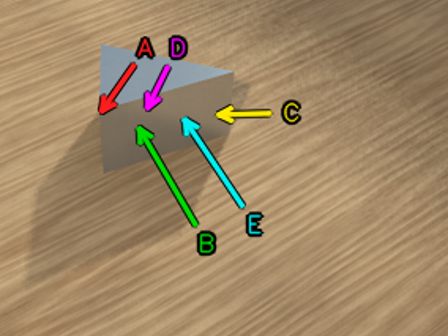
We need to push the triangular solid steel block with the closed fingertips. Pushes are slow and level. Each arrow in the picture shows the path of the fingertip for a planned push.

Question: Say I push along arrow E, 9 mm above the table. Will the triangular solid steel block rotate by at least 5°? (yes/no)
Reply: yes
